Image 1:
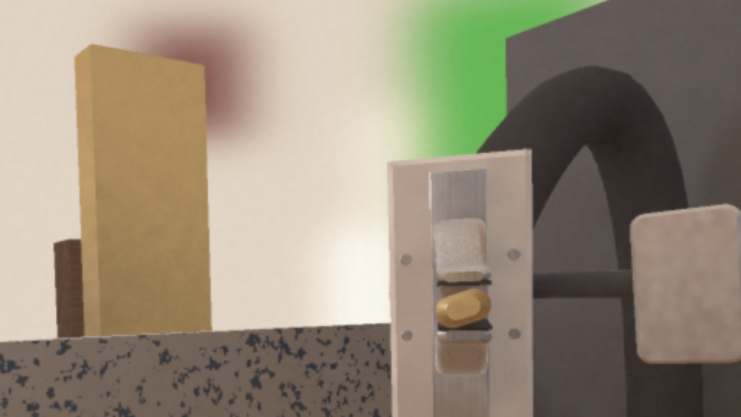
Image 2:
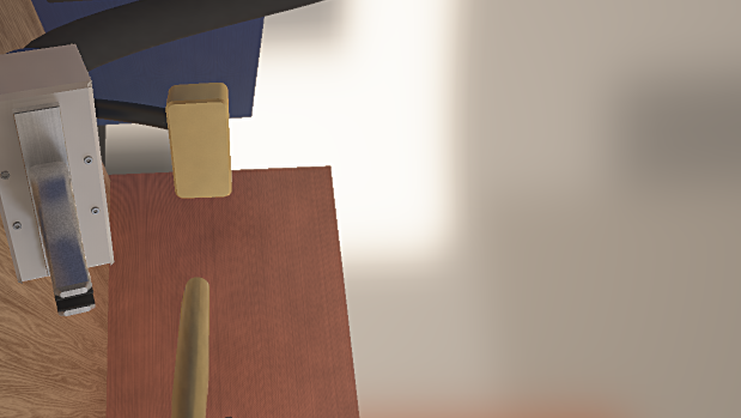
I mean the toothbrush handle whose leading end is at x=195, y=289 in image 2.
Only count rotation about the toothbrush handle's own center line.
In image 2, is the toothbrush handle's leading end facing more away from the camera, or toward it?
away
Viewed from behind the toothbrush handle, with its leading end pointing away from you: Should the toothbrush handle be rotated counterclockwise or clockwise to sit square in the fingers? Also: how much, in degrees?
counterclockwise, 17°
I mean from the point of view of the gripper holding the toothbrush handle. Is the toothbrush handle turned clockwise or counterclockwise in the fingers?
clockwise
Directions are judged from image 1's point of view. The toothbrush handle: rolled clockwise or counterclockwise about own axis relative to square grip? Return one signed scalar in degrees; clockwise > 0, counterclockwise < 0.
-17
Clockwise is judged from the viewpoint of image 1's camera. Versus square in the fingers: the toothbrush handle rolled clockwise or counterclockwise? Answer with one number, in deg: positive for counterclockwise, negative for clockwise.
+17
